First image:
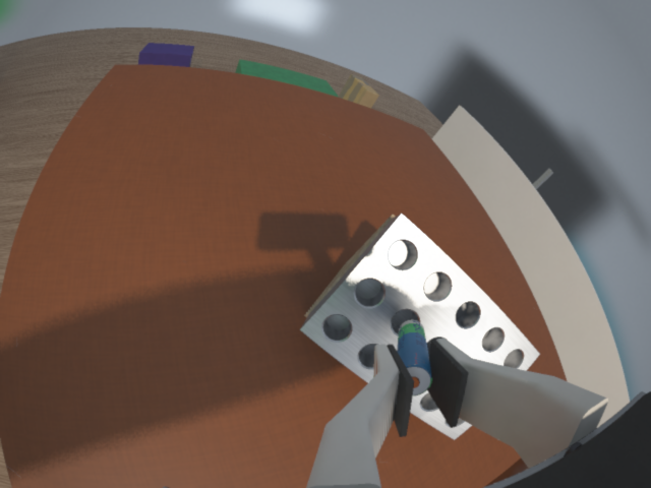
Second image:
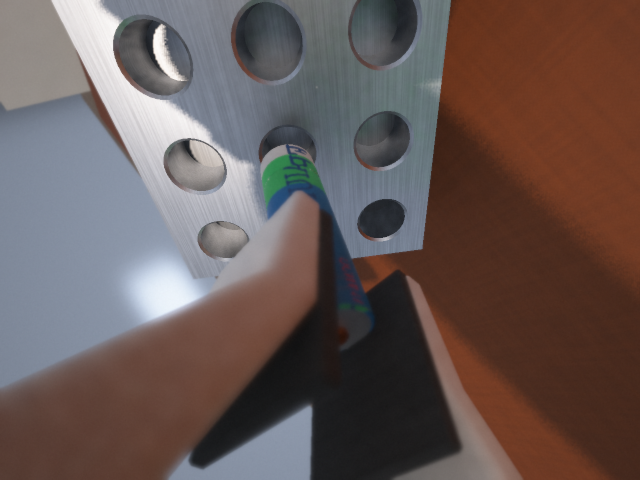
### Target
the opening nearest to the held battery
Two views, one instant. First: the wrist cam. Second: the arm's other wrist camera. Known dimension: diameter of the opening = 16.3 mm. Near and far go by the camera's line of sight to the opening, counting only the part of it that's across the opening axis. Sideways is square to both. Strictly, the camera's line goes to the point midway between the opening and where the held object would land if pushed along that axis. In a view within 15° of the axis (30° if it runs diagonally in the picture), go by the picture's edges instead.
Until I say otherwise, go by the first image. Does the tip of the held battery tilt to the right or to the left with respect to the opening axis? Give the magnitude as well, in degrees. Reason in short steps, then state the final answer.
Tip at (411, 331)
30 mm back along its center line: (412, 357)
If it were straight, that would be at (424, 356)
The difference has a component of 11.4 px to the left
At about 2.3 px/mm, that's 11.4 / 2.3 = 5.0 mm
Its tail end leans asin(5.0 / 30) = 10° that way, so its tip points to the right
Answer: 10° right
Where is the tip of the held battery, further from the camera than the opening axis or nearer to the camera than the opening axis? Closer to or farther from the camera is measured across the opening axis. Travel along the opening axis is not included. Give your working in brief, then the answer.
The first image: tip at (411, 331), opening at (405, 323)
The second image: tip at (287, 168), opening at (289, 155)
Let g be the gap along the axis, d the offset away from the first image's camera, and s the offset to the right in the first image
s ≈ 0.7 mm
In the first image it looks 5.7 mm out along the axis: 0.38 g + 0.92 d - 0.01 s = 5.7
In the second image it looks 3.4 mm out along the axis: 0.38 g - 0.92 d - 0.13 s = 3.4
Solving: g = 12.1 mm, d = 1.2 mm
Answer: further
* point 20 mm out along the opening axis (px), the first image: (412, 336)
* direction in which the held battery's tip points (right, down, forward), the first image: [0.29, -0.06, 0.96]
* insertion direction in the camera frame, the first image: [0.11, -0.04, 0.99]
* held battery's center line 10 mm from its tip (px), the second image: (293, 190)
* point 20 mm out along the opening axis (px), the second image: (288, 187)
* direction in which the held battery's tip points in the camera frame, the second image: [-0.22, -0.69, 0.69]
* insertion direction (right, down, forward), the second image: [-0.07, -0.62, 0.78]
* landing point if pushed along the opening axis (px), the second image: (287, 151)
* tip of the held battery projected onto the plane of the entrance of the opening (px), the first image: (407, 324)
